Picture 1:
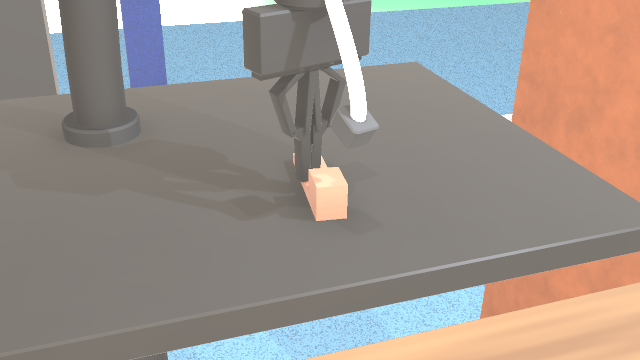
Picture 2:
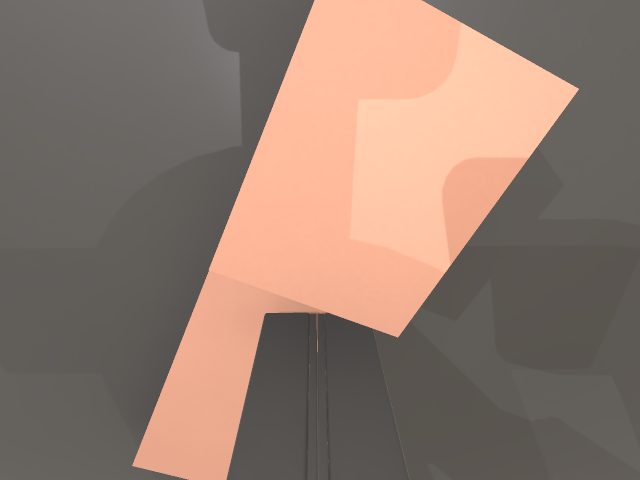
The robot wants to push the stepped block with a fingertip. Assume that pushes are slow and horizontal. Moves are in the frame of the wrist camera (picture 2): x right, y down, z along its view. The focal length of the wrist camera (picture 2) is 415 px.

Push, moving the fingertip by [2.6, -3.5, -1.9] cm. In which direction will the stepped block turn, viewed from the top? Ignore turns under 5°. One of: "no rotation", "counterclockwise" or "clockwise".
counterclockwise

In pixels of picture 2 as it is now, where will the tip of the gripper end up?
[469, 155]

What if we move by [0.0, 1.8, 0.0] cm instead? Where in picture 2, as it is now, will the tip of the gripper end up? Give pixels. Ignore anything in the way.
[317, 421]

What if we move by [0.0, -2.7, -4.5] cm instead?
[314, 182]
